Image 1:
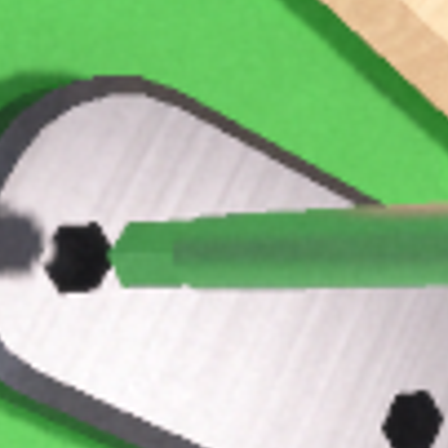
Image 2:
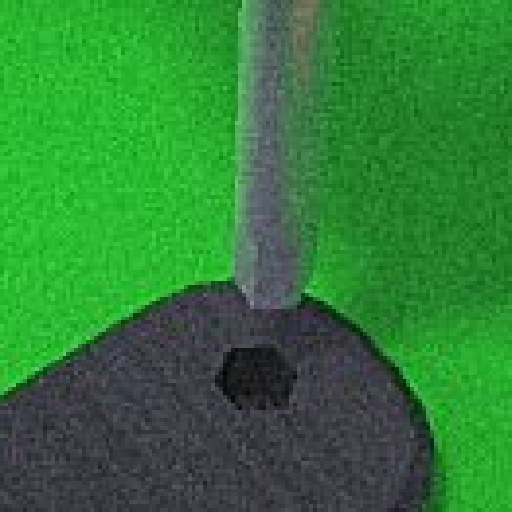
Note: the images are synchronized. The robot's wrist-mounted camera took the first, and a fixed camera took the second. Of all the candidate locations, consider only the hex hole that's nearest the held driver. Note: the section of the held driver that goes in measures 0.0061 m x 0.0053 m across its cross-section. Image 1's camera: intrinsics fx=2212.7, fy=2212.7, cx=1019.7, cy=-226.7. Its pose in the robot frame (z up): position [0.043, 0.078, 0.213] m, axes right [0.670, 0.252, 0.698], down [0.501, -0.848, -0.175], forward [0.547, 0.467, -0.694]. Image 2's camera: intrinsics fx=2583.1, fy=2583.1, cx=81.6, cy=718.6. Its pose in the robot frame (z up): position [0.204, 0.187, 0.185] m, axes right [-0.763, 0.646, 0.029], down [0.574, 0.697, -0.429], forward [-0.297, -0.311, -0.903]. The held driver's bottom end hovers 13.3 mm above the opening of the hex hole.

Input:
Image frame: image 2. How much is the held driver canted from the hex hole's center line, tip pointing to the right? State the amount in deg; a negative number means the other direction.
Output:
3
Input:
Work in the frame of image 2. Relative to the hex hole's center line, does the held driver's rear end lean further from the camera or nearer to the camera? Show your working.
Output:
If it were straight, the held driver would be seen about 36° from end-on
It's seen about 28° from end-on
Its rear end leans 36 - 28 = 8° nearer to the camera, so its tip points further from the camera
Answer: nearer
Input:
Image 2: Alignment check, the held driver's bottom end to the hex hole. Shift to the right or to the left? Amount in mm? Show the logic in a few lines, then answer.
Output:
Tip at (272, 278), hex hole at (256, 378)
Gap along the axis ≈ 13.3 mm
Pushed straight in, it lands at (256, 375)
Its miss has a component of 0.1 px to the right
Scale that way ≈ 12.51 px/mm
Offset = 0.1 / 12.51 = 0.0 mm
Answer: 0.0 mm
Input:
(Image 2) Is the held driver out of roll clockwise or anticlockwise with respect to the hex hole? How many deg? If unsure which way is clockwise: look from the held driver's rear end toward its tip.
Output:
6 degrees clockwise
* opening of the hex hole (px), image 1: (78, 258)
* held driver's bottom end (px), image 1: (138, 255)
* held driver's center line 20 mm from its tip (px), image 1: (277, 250)
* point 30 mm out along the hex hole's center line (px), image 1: (230, 249)
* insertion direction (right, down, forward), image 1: [-0.70, 0.18, 0.69]
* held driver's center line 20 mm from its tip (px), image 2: (281, 137)
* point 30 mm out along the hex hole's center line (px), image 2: (294, 141)
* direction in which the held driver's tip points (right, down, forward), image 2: [0.04, 0.32, 0.95]
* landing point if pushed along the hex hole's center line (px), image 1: (75, 259)
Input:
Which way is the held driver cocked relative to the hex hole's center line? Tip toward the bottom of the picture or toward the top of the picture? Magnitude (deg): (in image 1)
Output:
1 degree up
